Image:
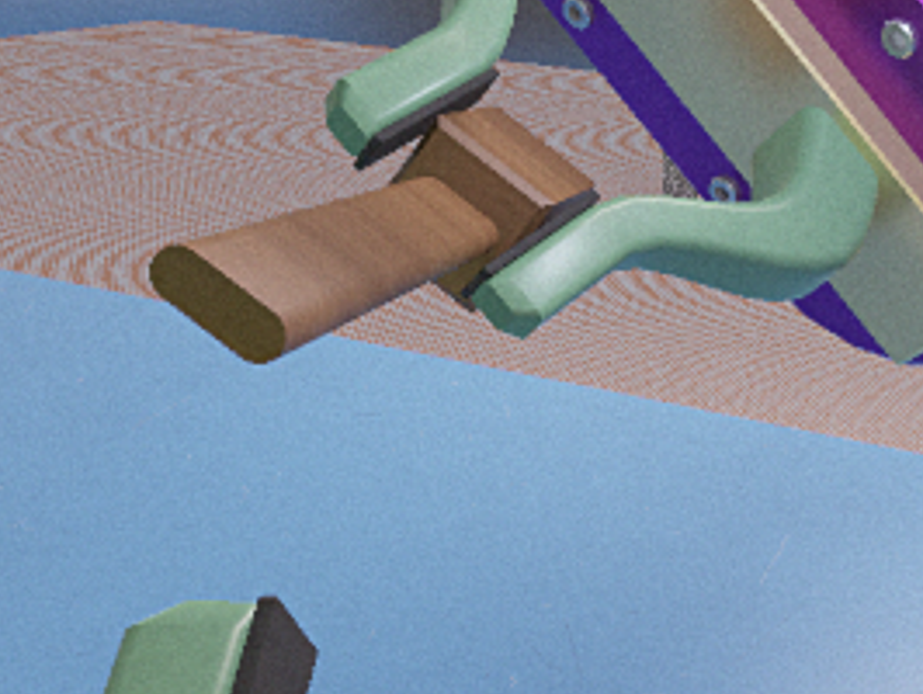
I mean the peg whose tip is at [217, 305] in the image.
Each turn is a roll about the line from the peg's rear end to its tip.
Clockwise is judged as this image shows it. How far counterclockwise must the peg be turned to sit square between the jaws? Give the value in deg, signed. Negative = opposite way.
-12
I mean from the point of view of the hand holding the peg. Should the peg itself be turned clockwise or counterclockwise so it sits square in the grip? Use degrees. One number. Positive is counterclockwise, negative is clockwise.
12
